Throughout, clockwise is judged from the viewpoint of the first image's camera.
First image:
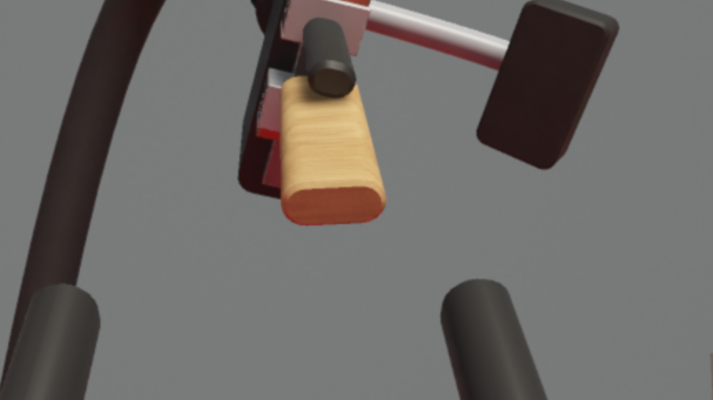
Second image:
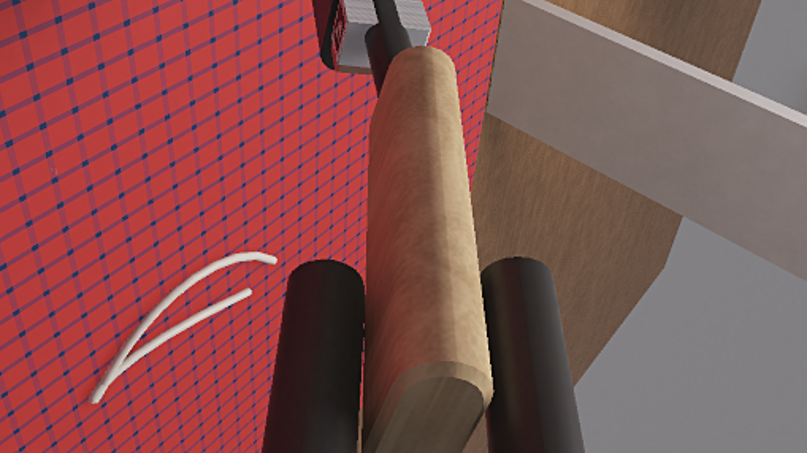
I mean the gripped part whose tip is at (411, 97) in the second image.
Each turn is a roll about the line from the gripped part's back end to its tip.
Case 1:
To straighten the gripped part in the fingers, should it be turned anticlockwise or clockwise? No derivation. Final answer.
clockwise

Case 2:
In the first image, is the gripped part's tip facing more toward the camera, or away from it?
toward
